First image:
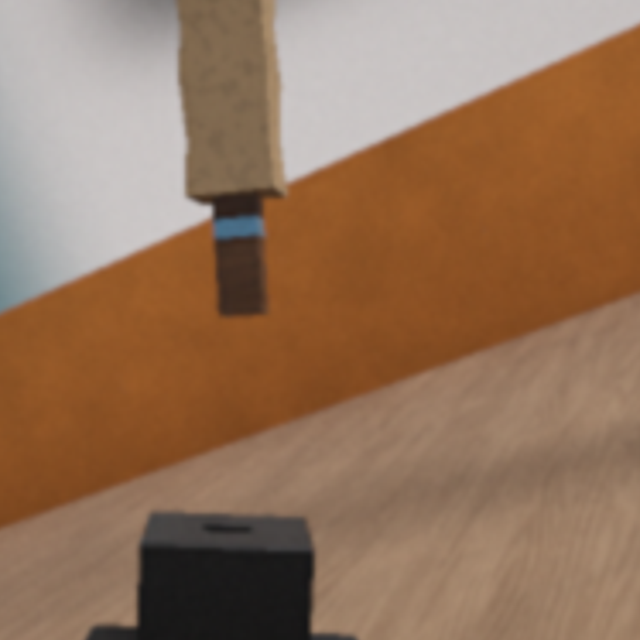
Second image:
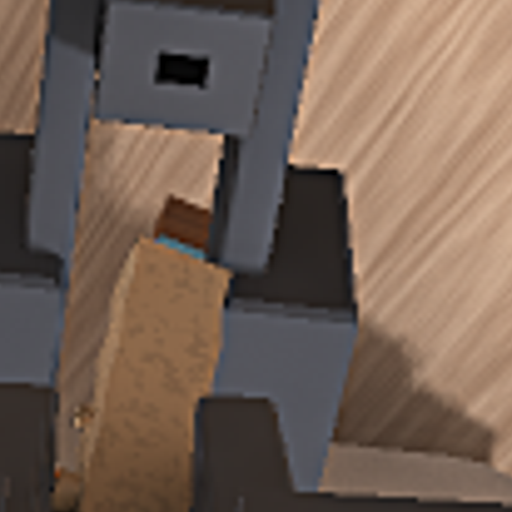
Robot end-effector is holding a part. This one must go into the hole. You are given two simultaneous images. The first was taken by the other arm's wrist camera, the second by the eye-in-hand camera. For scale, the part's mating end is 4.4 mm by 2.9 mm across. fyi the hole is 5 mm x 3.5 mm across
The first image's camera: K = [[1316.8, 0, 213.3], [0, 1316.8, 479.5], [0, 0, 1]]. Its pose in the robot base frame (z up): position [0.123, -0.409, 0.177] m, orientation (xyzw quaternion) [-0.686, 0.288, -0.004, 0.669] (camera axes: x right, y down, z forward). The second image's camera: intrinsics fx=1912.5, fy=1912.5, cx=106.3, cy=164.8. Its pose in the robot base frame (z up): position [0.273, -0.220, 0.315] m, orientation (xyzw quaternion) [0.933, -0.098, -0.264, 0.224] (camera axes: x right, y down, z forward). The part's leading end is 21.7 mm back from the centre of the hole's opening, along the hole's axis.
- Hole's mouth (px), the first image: (227, 528)
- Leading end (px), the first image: (243, 315)
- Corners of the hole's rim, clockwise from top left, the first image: (203, 523), (252, 525), (252, 532), (202, 530)
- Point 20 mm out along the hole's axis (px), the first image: (235, 331)
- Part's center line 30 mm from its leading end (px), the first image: (226, 6)
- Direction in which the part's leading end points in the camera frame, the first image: [0.06, 1.00, 0.04]
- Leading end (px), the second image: (184, 214)
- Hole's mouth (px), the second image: (182, 70)
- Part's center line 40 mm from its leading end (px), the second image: (135, 482)
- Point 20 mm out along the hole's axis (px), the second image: (178, 190)
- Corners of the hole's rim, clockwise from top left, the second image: (159, 53), (208, 59), (203, 87), (155, 81)
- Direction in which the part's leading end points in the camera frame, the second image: [0.13, -0.49, 0.86]
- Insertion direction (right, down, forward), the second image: [0.05, -0.61, 0.79]
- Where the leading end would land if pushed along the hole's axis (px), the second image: (187, 82)
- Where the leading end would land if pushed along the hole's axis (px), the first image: (235, 531)

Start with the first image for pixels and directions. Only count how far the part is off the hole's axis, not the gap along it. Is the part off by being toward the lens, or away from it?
Toward the lens, 1 mm.

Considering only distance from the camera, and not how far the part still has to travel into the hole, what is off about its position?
It is too close to the camera

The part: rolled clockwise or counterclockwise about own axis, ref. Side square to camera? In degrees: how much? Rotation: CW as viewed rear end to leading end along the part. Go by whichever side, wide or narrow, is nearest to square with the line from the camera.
Hard to tell from this view: somewhere between 29° clockwise and 7° counterclockwise. I'd look again from closer, or from another side.

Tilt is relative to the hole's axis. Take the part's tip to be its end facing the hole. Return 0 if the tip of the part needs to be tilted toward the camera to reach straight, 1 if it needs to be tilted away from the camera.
1

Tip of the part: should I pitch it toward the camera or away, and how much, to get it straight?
Away, 7°

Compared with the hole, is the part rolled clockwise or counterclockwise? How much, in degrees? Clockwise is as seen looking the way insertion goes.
Unclear from this view: somewhere between 37° clockwise and 4° clockwise. A closer look or another angle would help.
